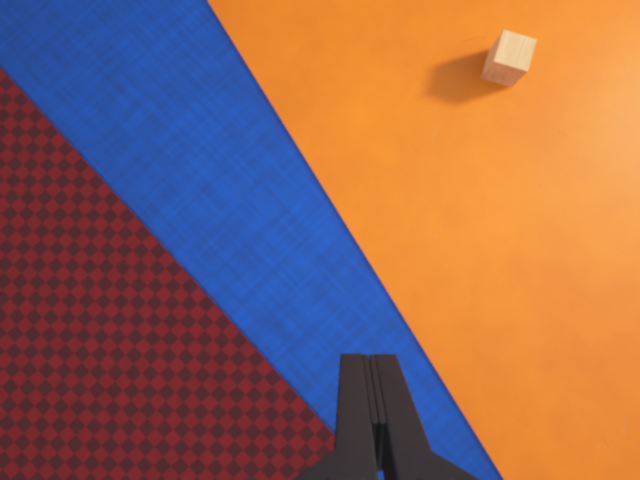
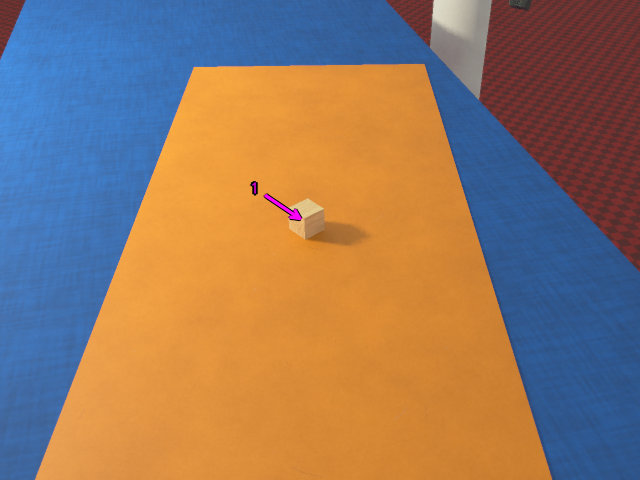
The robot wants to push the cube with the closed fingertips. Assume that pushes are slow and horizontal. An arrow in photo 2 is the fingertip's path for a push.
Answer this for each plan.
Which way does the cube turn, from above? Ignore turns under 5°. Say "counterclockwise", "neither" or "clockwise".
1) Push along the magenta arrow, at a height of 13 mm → counterclockwise
